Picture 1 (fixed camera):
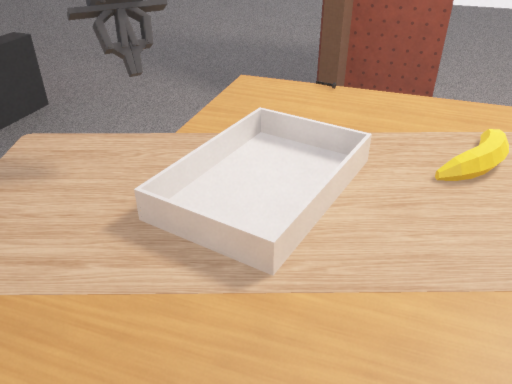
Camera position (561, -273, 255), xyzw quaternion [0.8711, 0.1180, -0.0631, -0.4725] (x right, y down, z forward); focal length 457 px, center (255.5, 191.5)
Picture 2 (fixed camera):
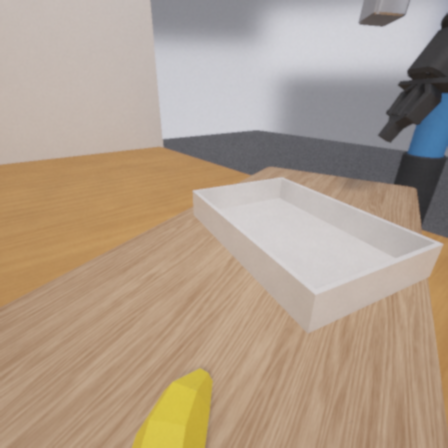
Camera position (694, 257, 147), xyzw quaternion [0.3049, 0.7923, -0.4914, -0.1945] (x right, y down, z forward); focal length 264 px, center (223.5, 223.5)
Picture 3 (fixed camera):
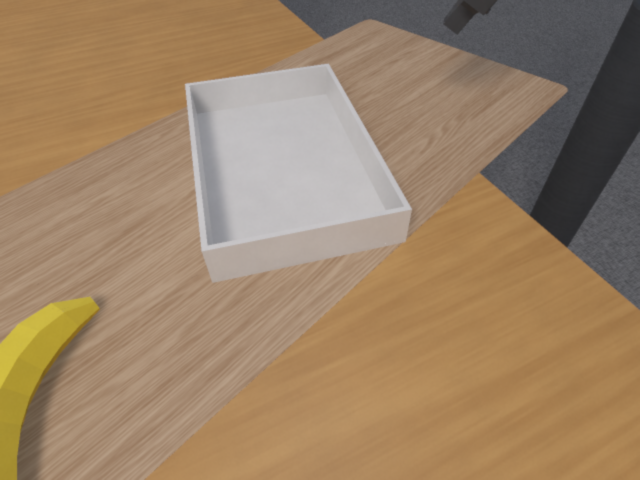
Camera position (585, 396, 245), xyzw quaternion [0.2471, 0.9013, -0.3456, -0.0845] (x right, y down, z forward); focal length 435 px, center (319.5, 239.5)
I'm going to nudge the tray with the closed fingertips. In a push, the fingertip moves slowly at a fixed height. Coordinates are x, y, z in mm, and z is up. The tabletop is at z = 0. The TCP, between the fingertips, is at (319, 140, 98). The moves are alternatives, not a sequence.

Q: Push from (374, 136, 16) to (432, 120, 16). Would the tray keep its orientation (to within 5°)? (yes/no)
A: yes

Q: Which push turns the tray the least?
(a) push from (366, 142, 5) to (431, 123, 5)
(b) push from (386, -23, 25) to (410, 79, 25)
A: (a)

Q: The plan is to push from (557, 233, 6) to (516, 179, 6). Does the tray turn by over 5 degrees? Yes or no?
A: No
